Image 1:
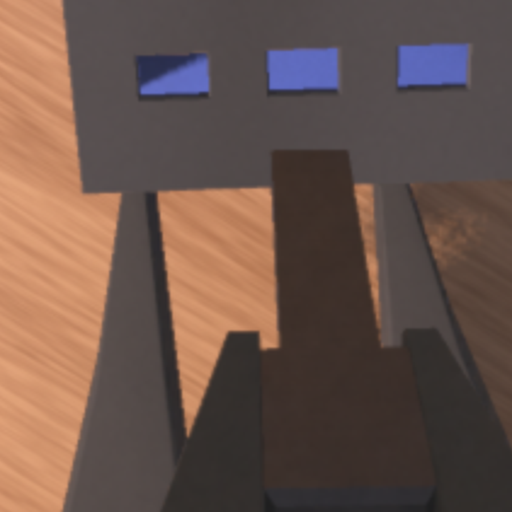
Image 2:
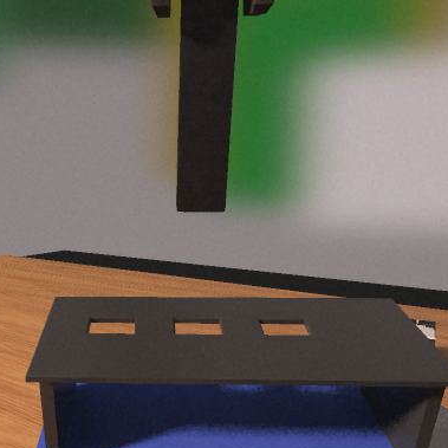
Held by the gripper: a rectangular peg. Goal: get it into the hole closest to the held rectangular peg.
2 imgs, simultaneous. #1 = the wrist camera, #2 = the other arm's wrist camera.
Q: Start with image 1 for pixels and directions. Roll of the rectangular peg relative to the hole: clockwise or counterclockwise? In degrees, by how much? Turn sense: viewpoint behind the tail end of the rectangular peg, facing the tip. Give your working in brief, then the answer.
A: Across its tip, its midline runs from [273, 171] to [344, 170]
Matched to the hole, that would run from [273, 171] to [344, 169]
So it's rolled about 1° clockwise
Answer: Clockwise, 1°
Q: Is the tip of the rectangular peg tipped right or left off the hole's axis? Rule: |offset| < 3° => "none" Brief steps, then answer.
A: Tip at [309, 170]
50 mm back along its center line: [339, 461]
If it were straight, that would be at [339, 461]
The difference has a component of 0.0 px left
At about 10.4 px/mm, that's 0.0 / 10.4 = 0.0 mm
Its tail end leans asin(0.0 / 50) = 0° that way
Answer: none
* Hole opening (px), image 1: [303, 72]
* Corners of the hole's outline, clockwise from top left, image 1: [268, 52], [337, 49], [338, 92], [269, 95]
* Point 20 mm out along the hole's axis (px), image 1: [310, 137]
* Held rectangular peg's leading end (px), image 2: [199, 207]
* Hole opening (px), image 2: [198, 325]
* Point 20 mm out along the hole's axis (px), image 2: [201, 249]
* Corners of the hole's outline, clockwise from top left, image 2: [174, 317], [219, 317], [223, 333], [175, 333]
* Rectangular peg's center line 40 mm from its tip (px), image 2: [208, 7]
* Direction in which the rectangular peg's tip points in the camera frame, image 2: [0.01, 0.91, 0.42]
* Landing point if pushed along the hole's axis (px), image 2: [194, 323]
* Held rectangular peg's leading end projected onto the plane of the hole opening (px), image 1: [298, 68]
